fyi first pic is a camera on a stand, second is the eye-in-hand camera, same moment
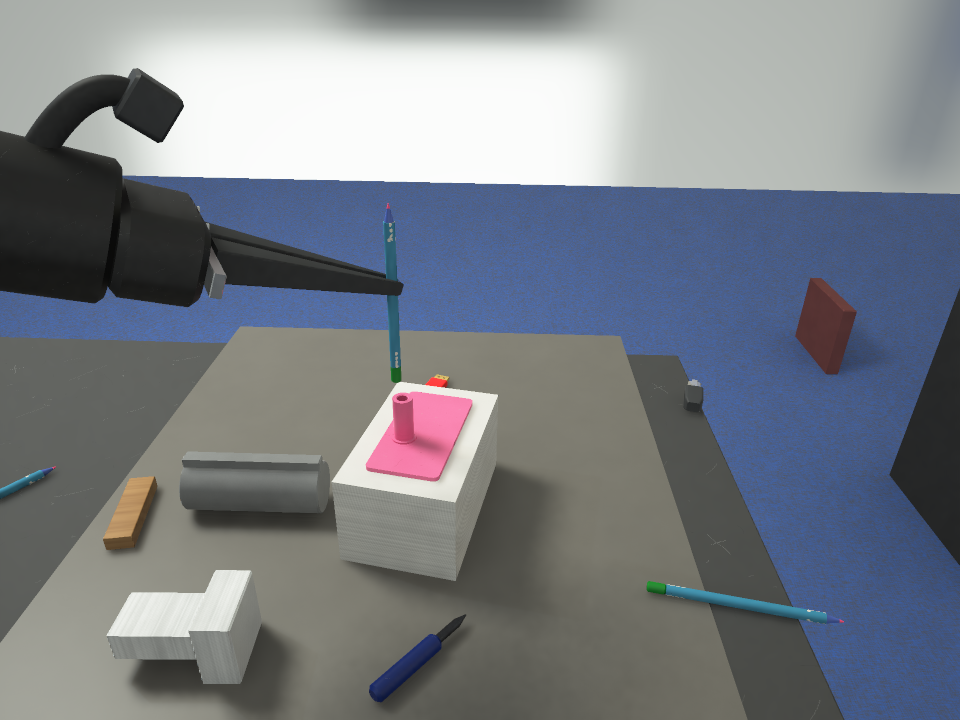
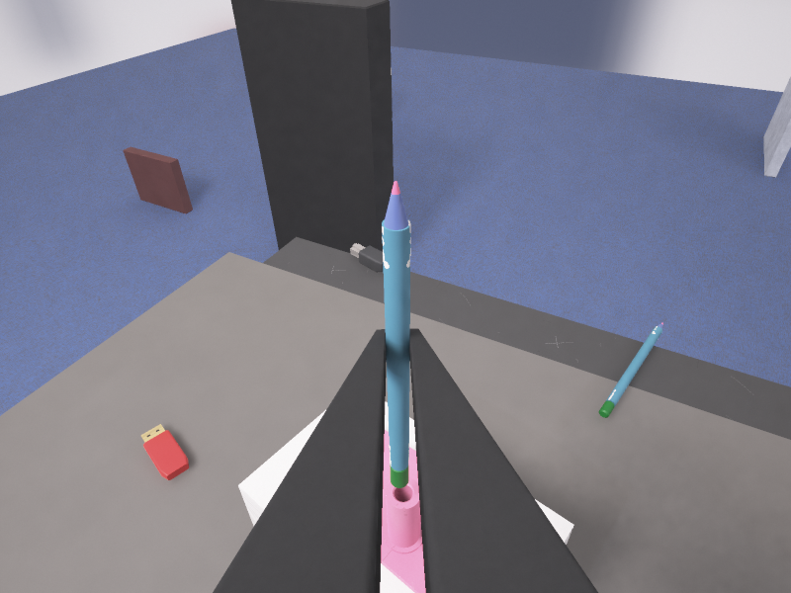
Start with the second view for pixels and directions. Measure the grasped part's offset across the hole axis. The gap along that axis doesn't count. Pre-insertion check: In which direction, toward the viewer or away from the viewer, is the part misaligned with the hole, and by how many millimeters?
Toward the viewer, 3.2 mm
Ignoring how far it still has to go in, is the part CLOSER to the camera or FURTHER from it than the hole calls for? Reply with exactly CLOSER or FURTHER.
CLOSER
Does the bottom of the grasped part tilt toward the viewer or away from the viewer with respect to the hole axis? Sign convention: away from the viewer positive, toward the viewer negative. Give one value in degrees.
0
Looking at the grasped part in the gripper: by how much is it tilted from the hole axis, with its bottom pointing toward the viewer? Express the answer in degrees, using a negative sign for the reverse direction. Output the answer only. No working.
0
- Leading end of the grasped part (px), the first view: (396, 381)
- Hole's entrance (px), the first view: (402, 397)
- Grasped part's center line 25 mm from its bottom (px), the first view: (394, 349)
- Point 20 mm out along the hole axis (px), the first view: (401, 372)
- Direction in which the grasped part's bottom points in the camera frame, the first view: [-0.02, 0.87, 0.49]
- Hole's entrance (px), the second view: (403, 492)
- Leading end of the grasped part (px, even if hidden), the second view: (399, 481)
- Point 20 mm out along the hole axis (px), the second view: (403, 463)
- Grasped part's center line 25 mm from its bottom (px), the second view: (399, 441)
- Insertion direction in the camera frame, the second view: [0.02, 0.78, 0.63]
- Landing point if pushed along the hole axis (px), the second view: (400, 499)
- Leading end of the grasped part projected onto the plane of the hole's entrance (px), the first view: (397, 397)
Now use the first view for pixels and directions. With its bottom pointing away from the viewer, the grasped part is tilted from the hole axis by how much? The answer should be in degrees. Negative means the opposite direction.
0
